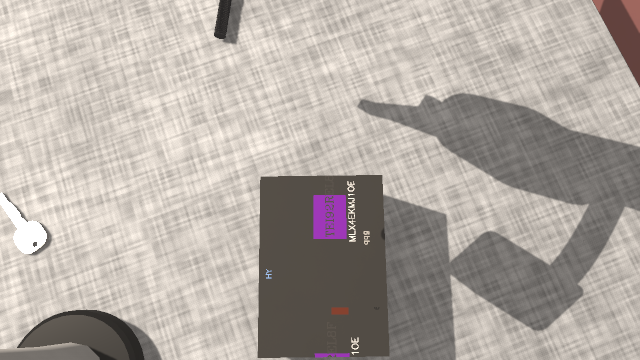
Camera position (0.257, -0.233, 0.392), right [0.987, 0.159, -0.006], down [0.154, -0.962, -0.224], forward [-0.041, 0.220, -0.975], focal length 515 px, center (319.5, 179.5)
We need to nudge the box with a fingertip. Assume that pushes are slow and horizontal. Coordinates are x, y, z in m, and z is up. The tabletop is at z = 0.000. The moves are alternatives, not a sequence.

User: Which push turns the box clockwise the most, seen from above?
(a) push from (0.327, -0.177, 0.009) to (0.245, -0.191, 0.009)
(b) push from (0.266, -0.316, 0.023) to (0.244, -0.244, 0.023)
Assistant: (b)

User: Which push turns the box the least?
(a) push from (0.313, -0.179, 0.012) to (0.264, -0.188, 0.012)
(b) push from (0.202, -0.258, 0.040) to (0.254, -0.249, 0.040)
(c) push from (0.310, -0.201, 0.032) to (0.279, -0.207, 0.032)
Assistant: (c)

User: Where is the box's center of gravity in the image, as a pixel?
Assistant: (322, 265)

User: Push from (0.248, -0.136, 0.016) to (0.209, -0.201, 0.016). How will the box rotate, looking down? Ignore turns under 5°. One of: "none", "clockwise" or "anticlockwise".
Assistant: anticlockwise

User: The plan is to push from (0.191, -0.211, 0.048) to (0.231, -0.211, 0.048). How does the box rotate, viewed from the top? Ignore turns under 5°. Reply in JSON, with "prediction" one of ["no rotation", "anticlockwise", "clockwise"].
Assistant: {"prediction": "no rotation"}

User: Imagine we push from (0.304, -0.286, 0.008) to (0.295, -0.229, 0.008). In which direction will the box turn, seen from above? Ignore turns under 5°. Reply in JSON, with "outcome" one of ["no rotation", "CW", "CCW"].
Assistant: {"outcome": "CCW"}

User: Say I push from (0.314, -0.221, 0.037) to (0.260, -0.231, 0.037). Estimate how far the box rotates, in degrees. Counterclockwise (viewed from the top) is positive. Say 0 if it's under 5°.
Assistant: -26

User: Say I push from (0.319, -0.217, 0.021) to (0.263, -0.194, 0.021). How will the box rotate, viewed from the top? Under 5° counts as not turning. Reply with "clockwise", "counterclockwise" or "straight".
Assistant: counterclockwise
